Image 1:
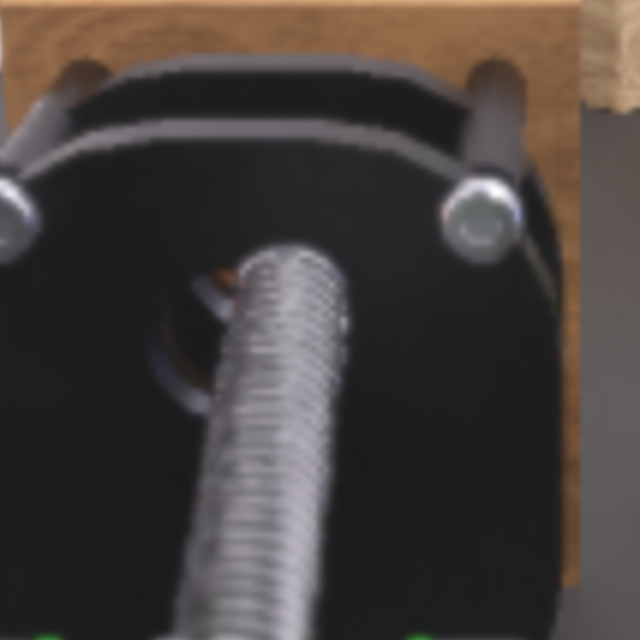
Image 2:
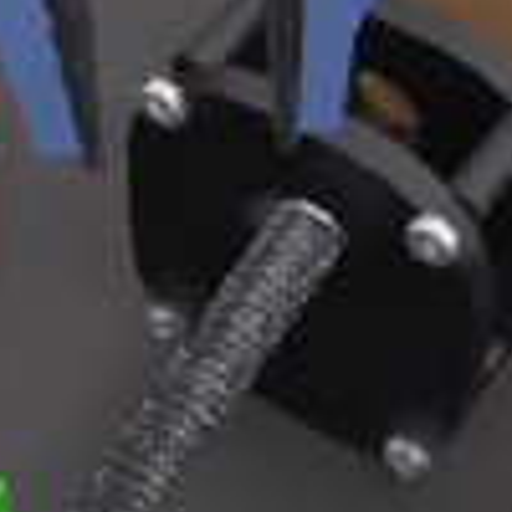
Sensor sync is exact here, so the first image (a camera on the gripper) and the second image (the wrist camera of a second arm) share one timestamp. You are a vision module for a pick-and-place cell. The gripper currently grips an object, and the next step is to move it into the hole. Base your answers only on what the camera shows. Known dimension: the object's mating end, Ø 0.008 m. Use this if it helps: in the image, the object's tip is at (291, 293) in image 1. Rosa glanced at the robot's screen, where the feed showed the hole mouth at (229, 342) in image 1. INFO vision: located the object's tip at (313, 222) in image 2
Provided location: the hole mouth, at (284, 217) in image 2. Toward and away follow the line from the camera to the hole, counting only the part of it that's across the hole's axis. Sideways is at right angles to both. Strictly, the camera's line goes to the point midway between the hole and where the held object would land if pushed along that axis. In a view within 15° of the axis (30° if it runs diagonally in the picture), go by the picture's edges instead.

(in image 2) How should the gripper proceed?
Tilt the object's back end 5.7 degrees left and 11.1 degrees toward the camera, pivoting on its tip. Shift the object 2.7 mm left and 5.8 mm away from the camera. Then guide it straight in.
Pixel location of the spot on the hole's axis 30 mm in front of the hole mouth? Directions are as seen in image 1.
(162, 530)
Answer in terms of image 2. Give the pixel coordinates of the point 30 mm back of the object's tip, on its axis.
(150, 459)
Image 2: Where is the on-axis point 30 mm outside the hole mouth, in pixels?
(113, 412)
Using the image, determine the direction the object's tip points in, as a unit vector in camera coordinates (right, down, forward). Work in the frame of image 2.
[0.53, -0.74, 0.42]
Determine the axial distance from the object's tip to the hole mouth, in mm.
1.9 mm
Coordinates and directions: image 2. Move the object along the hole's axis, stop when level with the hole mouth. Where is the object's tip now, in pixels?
(323, 210)
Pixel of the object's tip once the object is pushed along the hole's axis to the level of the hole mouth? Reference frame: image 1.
(294, 284)
